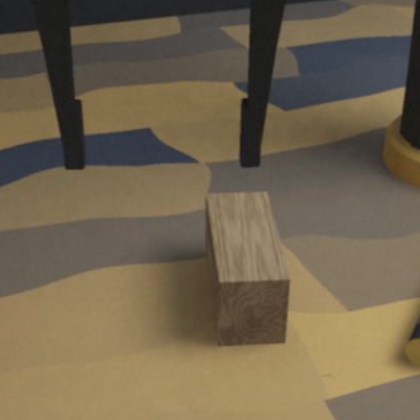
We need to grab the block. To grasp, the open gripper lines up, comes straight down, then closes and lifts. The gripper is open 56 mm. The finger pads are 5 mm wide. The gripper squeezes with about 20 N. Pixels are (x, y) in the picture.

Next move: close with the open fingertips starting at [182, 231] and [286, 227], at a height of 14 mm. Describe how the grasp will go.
It's held firmly, and lifts cleanly.
